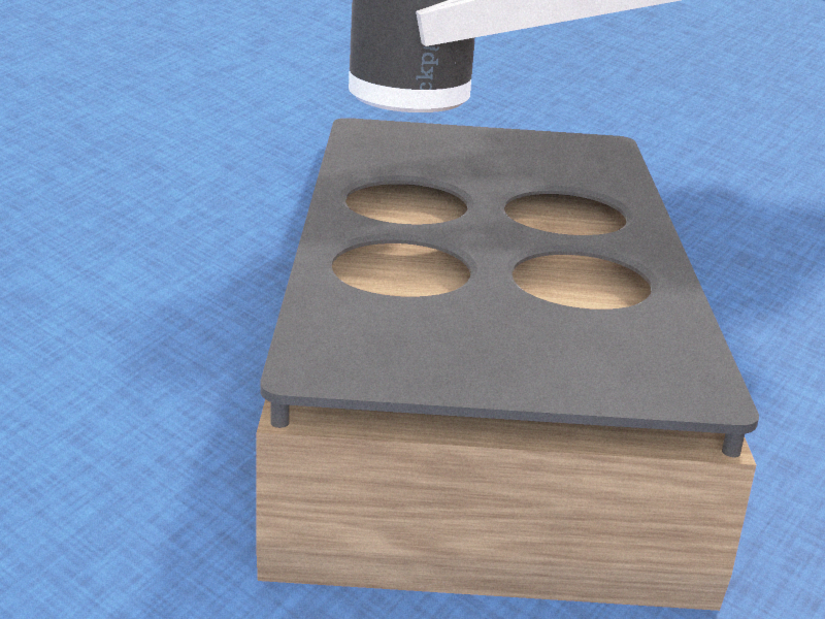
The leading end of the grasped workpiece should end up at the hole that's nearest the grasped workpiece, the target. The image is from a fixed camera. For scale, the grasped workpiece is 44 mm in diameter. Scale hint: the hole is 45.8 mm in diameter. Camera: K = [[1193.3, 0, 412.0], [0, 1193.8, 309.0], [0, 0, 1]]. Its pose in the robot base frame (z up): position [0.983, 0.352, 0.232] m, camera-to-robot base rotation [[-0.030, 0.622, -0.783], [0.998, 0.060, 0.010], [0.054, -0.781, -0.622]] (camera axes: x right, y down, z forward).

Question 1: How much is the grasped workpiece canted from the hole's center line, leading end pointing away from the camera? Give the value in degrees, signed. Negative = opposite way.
0
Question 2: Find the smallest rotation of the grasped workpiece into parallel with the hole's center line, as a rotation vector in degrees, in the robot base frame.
[0, 0, 0]
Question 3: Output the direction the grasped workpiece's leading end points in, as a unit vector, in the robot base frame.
[0.21, 0.00, -0.98]
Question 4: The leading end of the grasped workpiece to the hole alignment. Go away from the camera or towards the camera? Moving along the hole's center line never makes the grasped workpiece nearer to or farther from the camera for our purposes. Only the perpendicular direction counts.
Towards
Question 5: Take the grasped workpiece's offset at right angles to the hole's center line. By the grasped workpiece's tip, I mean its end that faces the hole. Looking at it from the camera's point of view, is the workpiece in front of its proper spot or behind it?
behind
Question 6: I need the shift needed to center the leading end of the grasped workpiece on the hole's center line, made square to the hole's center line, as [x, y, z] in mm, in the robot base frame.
[4.7, 1.5, 1.0]
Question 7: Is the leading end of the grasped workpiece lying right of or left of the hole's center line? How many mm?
Left, 1 mm
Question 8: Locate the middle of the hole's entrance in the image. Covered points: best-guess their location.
(406, 198)
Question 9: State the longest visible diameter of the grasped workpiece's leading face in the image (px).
110 px
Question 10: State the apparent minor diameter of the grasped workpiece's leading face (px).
31 px
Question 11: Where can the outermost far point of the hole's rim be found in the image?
(408, 177)
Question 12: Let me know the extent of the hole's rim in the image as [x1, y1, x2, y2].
[345, 177, 467, 222]
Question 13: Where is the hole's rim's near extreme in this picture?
(405, 221)
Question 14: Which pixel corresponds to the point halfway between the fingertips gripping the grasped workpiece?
(397, 11)
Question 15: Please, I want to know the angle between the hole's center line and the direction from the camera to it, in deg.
69 deg
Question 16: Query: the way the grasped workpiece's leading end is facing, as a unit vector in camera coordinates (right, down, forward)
[-0.06, 0.90, 0.44]
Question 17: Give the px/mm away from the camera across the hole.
1.0
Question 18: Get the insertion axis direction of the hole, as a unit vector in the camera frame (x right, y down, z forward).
[-0.06, 0.89, 0.44]
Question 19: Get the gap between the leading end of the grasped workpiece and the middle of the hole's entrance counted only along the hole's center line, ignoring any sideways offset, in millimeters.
38 mm
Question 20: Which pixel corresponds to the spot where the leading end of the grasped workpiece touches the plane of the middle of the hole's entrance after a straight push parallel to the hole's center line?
(403, 193)
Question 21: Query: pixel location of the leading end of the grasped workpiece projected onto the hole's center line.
(413, 100)
